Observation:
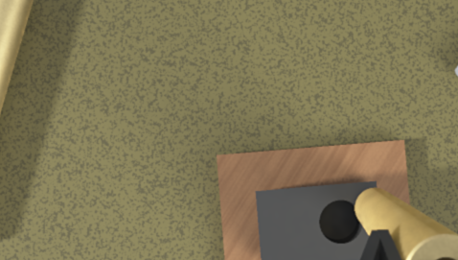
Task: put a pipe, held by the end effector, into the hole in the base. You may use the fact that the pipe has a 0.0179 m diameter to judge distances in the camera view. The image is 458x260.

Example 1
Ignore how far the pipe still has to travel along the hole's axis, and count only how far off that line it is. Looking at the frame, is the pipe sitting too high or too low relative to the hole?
Too high
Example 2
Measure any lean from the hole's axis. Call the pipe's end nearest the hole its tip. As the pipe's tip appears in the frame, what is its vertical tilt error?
Tip tilted up
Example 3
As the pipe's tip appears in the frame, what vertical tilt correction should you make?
Tip tilted down
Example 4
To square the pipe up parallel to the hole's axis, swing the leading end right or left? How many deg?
1 degree left
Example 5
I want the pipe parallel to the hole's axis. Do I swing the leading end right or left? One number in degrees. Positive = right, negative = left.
-1
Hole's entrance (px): (341, 221)
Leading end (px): (375, 207)
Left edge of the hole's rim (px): (319, 221)
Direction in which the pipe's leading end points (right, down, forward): [-0.01, -0.06, 1.00]
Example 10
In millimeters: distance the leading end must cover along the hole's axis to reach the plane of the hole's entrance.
Unclear from nearly end-on: about 0 to 13 mm. A look from the side would settle it.
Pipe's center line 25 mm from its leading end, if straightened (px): (384, 209)
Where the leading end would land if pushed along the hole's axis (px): (374, 207)
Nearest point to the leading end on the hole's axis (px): (341, 222)
